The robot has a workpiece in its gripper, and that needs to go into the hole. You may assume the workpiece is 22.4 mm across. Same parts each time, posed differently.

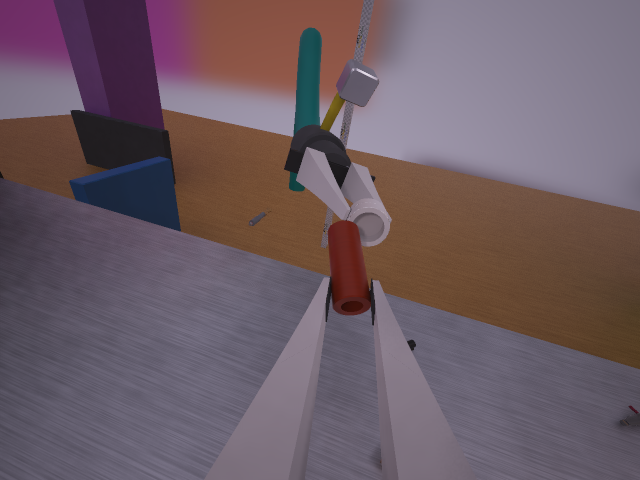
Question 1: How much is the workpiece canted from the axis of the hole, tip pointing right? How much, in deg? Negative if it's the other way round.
-7
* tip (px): [343, 231]
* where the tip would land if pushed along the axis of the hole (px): [343, 227]
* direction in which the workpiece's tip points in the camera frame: [-0.03, -0.73, 0.68]

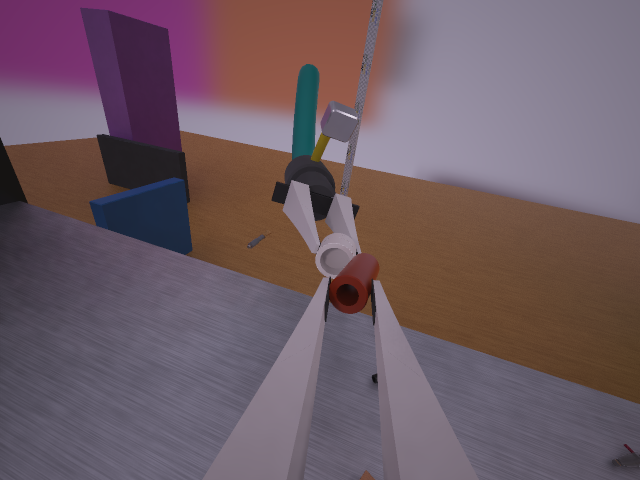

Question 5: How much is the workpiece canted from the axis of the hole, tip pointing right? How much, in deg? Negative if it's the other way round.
10
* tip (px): [364, 267]
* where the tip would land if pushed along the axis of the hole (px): [364, 264]
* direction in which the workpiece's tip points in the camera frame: [0.31, -0.16, 0.94]

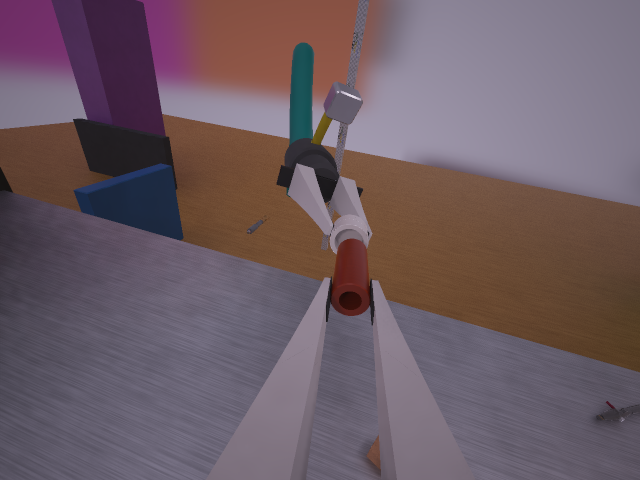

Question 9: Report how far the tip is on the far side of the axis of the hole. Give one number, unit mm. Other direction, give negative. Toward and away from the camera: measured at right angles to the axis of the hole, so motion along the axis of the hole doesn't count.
-0.4

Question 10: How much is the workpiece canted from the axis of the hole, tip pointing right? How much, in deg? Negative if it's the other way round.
0
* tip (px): [352, 252]
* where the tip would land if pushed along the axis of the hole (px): [352, 242]
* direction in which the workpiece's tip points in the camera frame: [0.13, -0.41, 0.90]

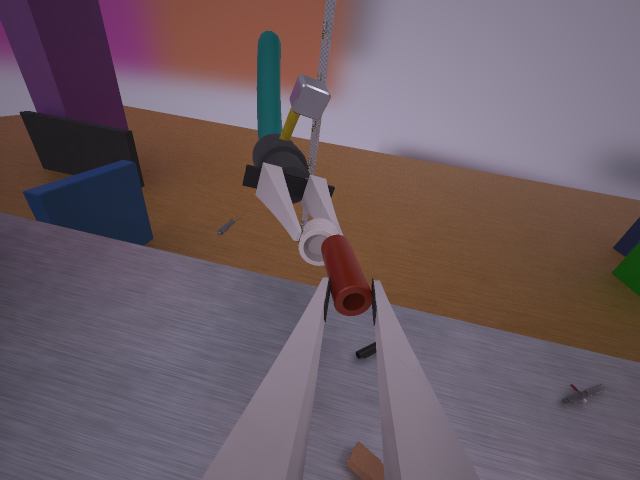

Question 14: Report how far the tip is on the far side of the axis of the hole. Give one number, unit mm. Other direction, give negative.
-3.2

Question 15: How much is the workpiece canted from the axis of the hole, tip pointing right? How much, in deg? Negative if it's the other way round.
-9
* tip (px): [335, 247]
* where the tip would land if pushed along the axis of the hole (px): [335, 245]
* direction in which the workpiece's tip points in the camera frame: [-0.12, -0.48, 0.87]

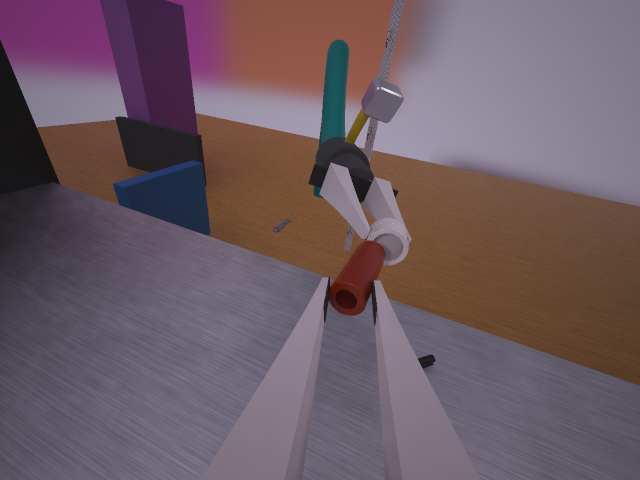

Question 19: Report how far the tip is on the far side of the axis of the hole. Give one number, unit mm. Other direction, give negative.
1.4

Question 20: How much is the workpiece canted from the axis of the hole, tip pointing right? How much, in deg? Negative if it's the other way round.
10
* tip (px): [370, 254]
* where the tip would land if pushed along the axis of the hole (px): [371, 248]
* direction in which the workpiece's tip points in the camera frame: [0.39, -0.38, 0.84]

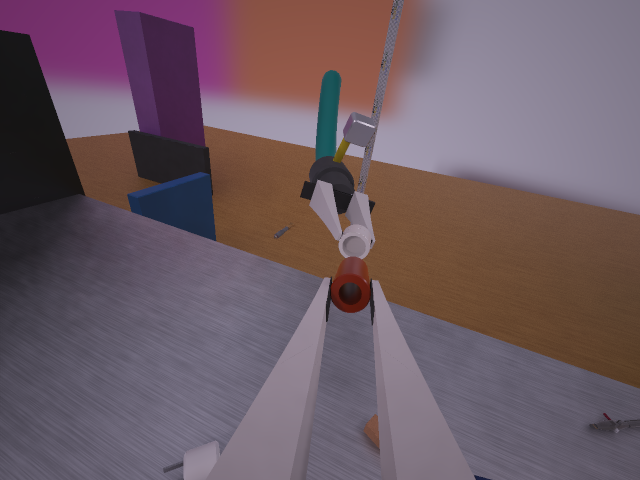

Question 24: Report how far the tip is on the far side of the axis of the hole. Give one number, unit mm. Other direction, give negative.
-10.0

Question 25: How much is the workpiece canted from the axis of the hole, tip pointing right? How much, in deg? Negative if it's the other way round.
-1
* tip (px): [353, 270]
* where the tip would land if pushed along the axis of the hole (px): [361, 239]
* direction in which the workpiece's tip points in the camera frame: [0.15, -0.10, 0.98]

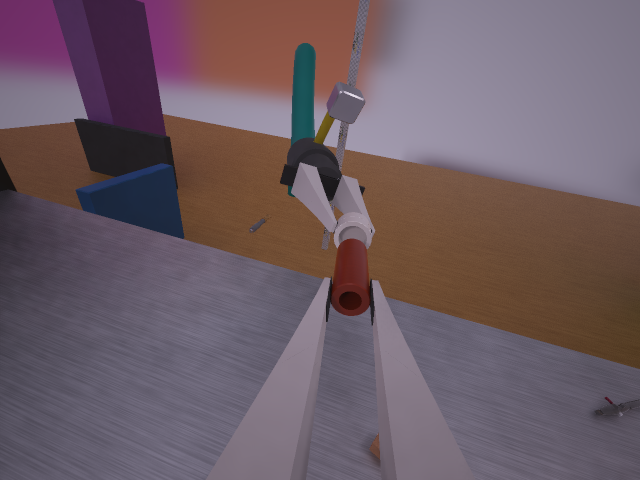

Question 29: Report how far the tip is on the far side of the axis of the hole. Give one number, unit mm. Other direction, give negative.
0.0

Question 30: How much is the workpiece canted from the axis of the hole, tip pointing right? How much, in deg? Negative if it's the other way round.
0
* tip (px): [352, 252]
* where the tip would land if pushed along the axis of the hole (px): [352, 239]
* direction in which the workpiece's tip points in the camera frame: [0.13, -0.41, 0.90]

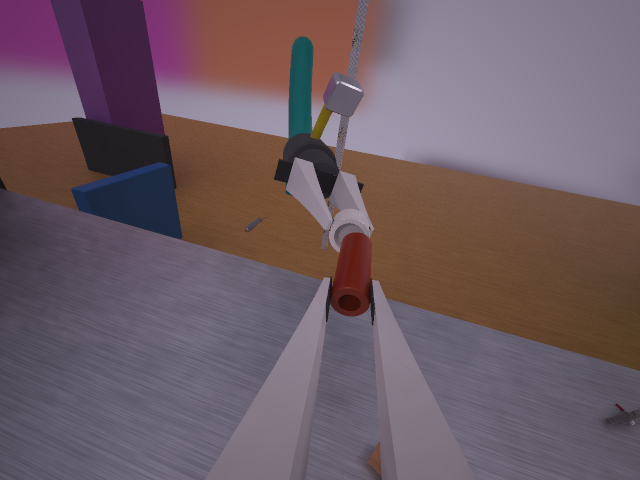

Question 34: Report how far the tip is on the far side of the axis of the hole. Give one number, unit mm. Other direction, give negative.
1.8

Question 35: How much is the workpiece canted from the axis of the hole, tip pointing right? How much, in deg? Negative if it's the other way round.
3
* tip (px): [356, 245]
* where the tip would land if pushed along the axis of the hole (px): [356, 239]
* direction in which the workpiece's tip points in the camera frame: [0.18, -0.52, 0.83]
